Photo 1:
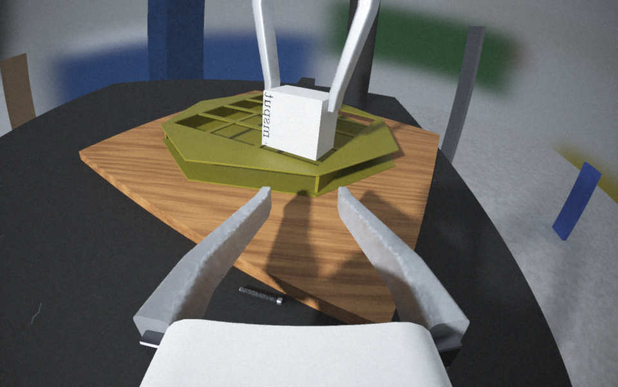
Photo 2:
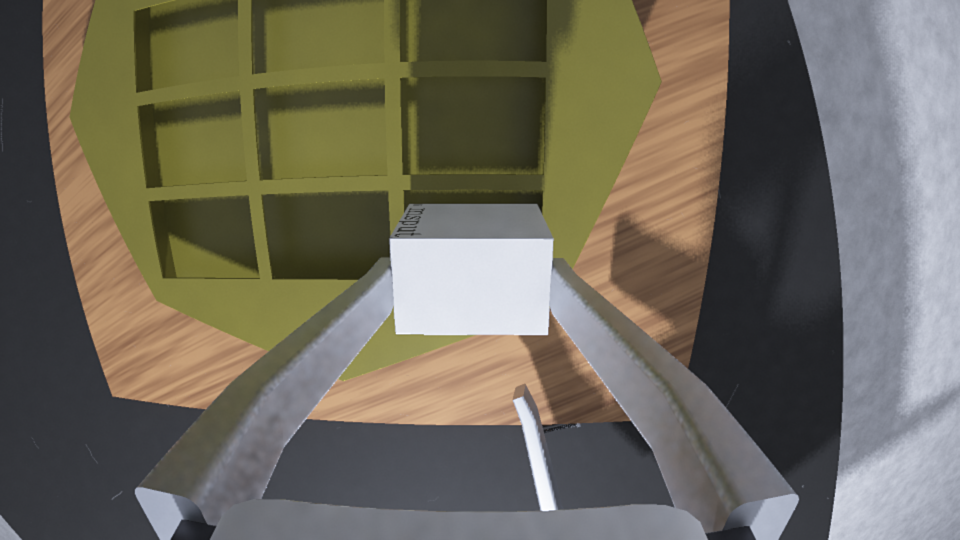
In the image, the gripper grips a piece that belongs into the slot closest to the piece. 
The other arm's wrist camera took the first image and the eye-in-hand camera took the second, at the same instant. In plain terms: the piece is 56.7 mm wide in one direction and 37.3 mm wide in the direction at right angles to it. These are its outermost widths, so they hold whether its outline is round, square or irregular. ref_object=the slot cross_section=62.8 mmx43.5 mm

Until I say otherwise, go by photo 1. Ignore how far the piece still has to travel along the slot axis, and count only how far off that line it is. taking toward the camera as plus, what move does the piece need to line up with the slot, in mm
-2.2 mm
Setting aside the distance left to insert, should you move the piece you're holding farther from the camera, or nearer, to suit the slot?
Farther
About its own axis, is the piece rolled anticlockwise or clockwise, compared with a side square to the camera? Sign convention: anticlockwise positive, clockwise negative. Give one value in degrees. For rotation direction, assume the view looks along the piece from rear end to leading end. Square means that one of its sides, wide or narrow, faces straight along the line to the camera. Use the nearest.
-29
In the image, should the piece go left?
No
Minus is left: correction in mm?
1.2 mm
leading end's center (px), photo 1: [297, 146]
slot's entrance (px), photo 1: [298, 148]
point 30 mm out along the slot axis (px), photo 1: [301, 118]
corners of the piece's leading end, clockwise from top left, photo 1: [262, 144], [283, 134], [332, 147], [315, 160]
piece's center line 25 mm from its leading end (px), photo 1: [299, 120]
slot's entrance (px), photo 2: [473, 236]
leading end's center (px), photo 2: [473, 243]
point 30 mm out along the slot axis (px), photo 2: [472, 258]
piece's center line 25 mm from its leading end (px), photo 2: [472, 262]
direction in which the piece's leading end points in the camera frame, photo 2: [0.00, -0.35, 0.94]
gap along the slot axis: 3.6 mm
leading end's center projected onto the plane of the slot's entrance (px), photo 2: [473, 241]
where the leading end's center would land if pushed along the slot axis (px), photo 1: [297, 149]
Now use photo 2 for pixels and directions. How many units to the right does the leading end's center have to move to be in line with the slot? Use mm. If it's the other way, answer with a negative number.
-0.2
